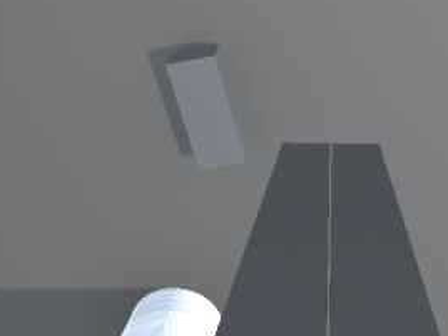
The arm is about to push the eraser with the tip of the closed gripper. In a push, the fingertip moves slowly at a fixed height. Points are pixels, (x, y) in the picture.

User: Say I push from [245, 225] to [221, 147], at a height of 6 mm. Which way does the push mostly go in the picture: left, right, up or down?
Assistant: up

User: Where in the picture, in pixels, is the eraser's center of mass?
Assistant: [209, 107]

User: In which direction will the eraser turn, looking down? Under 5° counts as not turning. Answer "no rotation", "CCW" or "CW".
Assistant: no rotation
